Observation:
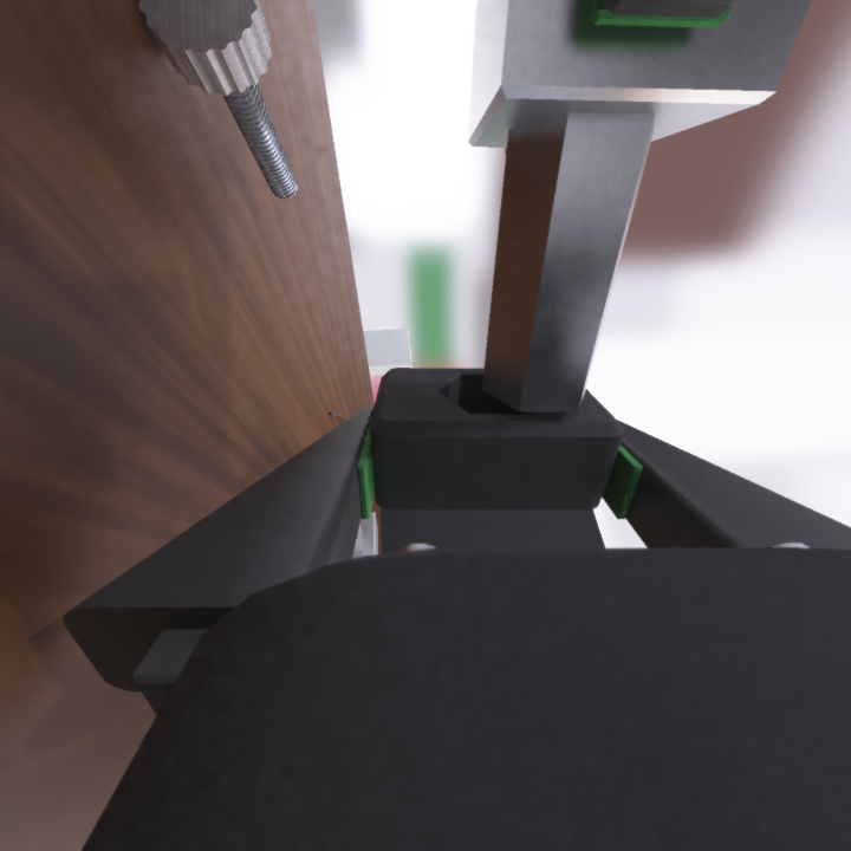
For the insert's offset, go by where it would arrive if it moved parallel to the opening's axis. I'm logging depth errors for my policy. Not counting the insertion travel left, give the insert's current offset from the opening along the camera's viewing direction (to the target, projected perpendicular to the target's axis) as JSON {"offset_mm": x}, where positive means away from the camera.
{"offset_mm": -1.7}
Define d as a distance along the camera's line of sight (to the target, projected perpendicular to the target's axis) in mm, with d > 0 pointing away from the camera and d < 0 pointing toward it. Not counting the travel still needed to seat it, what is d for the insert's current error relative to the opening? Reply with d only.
-1.7
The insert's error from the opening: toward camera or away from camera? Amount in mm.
Toward camera, 1.7 mm.
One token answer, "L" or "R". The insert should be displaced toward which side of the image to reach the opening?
L
